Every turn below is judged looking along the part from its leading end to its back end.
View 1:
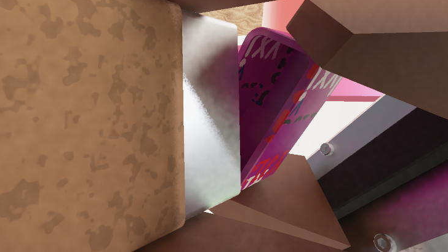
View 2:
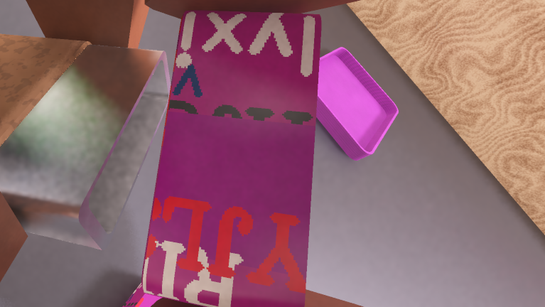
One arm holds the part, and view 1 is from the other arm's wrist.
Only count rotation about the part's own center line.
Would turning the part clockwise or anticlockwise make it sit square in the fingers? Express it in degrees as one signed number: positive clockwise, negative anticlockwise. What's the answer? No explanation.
10
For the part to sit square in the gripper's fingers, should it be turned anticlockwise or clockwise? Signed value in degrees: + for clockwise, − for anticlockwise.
10
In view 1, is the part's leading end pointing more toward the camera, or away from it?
toward
